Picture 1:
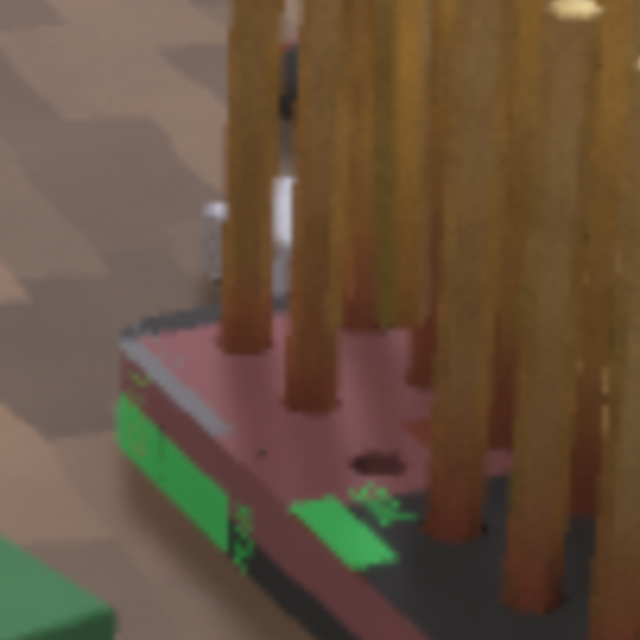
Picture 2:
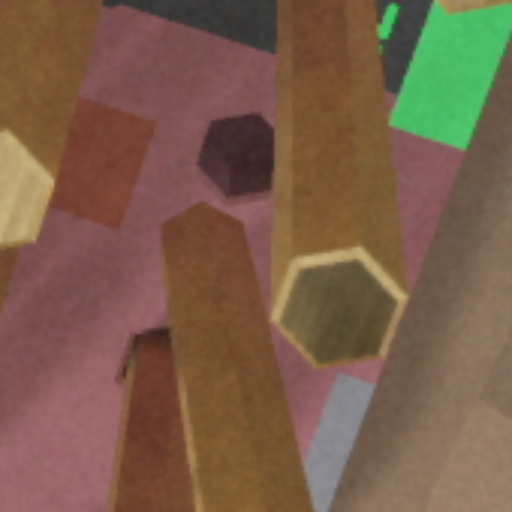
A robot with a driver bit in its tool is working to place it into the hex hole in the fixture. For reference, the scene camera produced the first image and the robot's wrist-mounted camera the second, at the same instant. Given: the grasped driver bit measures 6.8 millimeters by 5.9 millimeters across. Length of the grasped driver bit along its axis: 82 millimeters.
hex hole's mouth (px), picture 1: (379, 462)
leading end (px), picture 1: (402, 319)
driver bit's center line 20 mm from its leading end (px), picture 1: (402, 175)
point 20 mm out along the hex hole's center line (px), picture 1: (387, 316)
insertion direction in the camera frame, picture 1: [-0.06, 0.91, 0.42]
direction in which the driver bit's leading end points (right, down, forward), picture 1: [-0.01, 0.86, 0.50]
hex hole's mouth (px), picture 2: (242, 157)
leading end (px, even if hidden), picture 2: (201, 243)
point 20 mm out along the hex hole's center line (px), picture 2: (237, 251)
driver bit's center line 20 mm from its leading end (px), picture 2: (222, 350)
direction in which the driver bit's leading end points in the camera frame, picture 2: [0.00, -0.22, 0.97]
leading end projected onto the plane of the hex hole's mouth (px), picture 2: (210, 155)
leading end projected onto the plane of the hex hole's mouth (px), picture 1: (394, 456)

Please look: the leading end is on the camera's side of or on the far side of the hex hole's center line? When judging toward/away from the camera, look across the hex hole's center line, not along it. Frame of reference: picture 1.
far side

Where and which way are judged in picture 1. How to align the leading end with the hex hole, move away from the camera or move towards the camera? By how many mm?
2 mm towards

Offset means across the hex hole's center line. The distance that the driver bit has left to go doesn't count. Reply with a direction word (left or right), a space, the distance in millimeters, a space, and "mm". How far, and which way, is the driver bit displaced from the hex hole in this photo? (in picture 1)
right 2 mm

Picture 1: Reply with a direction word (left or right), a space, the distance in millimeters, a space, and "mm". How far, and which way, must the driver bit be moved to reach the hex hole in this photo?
left 2 mm

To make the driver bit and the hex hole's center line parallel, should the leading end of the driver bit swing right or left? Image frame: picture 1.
left

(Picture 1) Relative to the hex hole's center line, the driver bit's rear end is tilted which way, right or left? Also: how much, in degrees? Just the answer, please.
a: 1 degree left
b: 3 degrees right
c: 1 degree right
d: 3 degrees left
d

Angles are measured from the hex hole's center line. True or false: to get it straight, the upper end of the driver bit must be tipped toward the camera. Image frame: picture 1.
False

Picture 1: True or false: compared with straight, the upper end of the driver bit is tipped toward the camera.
True

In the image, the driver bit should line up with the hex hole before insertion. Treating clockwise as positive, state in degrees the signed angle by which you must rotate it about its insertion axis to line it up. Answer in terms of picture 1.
+19°

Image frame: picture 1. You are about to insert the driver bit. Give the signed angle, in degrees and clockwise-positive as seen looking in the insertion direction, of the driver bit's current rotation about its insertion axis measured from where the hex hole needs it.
-19°

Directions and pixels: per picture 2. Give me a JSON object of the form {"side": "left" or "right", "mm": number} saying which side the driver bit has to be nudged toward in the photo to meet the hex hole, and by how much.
{"side": "right", "mm": 3}

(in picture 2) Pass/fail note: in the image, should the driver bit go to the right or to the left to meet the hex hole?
To the right
